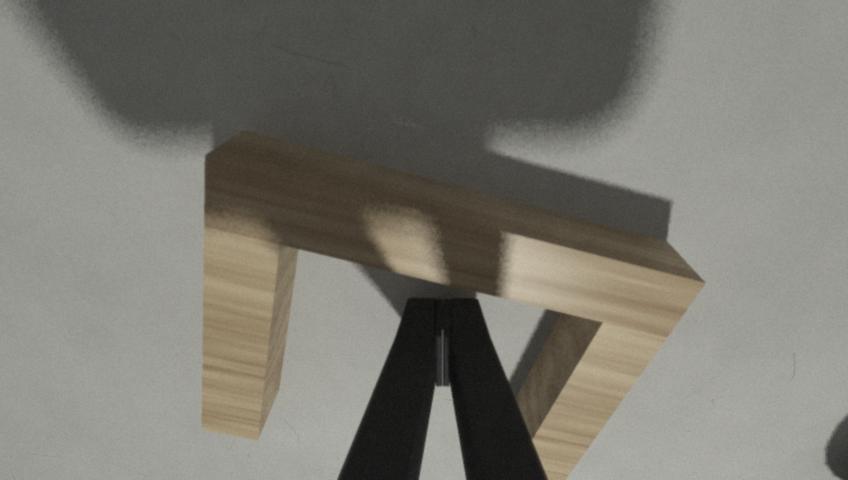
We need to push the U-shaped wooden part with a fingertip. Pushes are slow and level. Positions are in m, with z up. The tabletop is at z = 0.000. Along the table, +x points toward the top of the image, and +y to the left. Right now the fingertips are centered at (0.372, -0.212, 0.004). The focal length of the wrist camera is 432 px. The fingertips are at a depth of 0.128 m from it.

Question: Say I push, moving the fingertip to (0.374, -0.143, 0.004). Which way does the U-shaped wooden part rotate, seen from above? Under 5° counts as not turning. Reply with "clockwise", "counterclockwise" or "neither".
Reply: neither
